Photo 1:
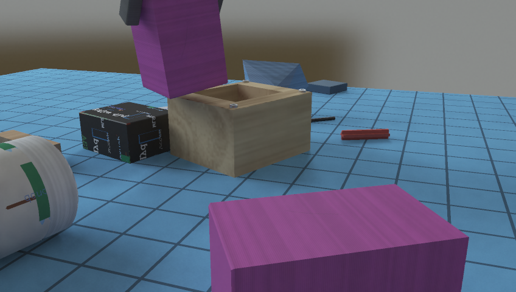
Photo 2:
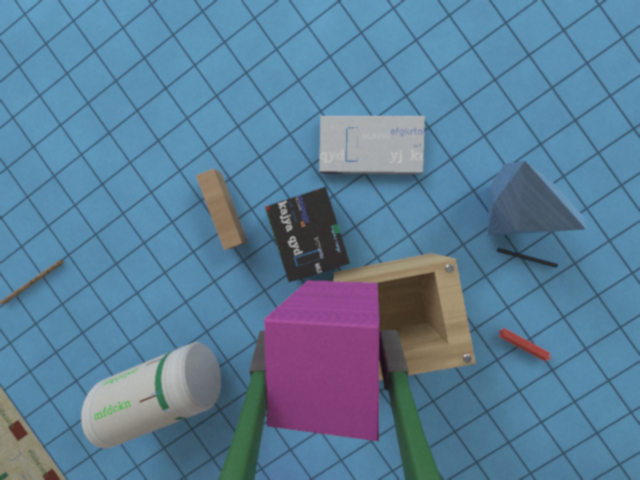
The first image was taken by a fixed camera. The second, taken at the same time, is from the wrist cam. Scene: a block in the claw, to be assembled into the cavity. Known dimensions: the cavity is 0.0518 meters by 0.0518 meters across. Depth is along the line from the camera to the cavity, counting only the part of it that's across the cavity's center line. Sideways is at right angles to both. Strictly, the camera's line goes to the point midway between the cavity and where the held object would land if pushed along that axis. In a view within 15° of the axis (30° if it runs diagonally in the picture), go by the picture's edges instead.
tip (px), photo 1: [184, 85]
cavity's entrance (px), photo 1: [236, 92]
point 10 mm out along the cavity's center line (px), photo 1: [236, 79]
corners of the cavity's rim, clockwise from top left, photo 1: [189, 92], [237, 83], [283, 91], [235, 102]
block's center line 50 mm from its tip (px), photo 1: [173, 15]
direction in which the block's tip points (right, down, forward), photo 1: [0.10, 0.91, 0.39]
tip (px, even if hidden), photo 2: [341, 315]
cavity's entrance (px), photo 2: [404, 315]
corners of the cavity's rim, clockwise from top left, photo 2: [359, 285], [434, 271], [448, 345], [374, 358]
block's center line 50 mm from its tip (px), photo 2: [330, 348]
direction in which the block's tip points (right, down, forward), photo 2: [0.19, -0.07, 0.98]
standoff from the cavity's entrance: 9.4 mm
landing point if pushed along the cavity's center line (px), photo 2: [341, 311]
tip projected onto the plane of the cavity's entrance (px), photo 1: [185, 98]
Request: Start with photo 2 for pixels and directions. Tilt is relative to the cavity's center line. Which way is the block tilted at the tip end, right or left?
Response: Right
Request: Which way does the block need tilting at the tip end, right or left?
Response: Left
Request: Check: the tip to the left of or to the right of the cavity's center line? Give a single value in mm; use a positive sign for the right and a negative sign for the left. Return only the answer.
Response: -38.7
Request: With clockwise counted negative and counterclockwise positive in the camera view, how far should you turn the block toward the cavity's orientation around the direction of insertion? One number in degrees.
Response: +11°
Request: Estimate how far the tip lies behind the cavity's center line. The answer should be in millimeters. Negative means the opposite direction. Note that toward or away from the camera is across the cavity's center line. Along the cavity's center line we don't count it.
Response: -19.4
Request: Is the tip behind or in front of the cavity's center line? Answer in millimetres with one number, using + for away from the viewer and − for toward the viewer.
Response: -19.4
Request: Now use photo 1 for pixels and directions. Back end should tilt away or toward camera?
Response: away
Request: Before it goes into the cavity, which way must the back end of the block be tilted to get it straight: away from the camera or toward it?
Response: The back end must be tilted 5° away from the camera.
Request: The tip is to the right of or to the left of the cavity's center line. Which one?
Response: left
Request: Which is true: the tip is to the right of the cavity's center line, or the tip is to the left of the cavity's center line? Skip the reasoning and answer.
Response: left
